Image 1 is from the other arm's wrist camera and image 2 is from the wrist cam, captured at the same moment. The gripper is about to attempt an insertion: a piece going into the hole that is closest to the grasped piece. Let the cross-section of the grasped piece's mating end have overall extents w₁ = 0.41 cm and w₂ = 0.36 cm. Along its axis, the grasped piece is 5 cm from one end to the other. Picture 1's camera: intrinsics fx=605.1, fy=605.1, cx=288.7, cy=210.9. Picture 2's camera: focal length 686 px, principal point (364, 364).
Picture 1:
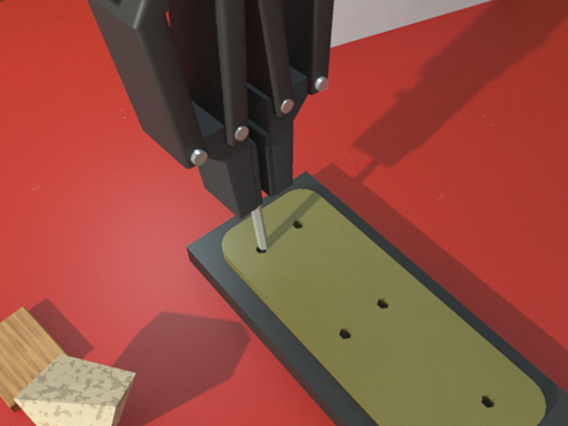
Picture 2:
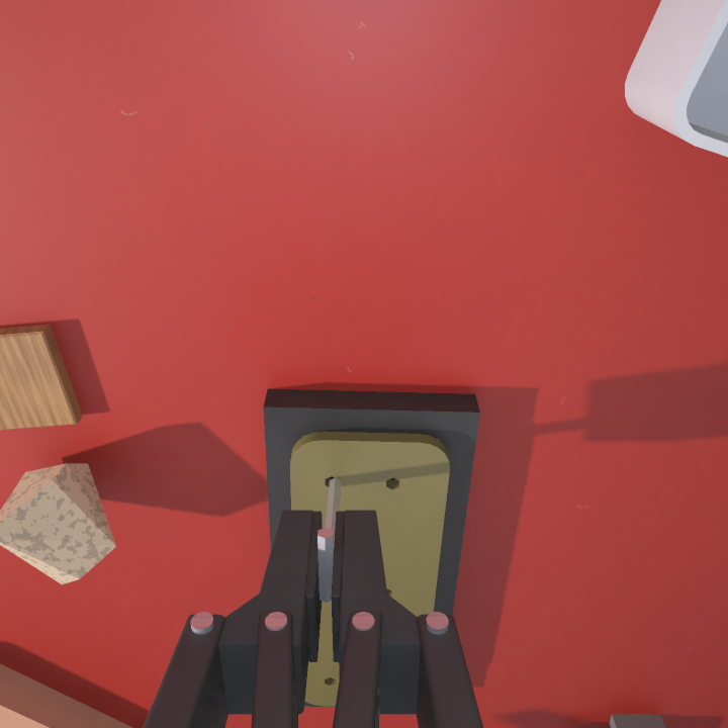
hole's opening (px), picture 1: (261, 249)
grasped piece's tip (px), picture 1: (263, 246)
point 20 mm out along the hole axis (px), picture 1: (258, 217)
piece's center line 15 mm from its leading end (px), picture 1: (258, 220)
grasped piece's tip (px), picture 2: (335, 482)
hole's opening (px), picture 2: (331, 482)
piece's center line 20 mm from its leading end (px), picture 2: (332, 521)
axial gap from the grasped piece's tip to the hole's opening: 0.4 mm
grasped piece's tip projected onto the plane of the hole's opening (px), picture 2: (335, 482)
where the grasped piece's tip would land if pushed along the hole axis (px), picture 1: (263, 247)
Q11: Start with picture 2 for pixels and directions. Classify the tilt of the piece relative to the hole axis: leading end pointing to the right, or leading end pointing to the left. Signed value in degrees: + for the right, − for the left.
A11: 1
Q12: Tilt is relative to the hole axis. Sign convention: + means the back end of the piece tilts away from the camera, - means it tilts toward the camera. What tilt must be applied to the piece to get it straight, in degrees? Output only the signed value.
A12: +7
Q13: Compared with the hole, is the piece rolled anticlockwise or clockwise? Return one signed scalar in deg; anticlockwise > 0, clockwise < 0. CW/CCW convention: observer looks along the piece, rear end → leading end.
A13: 2
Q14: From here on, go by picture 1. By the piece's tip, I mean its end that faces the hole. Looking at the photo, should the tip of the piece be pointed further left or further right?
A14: It should be pointed further left.
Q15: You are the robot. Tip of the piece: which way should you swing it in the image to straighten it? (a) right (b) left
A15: b
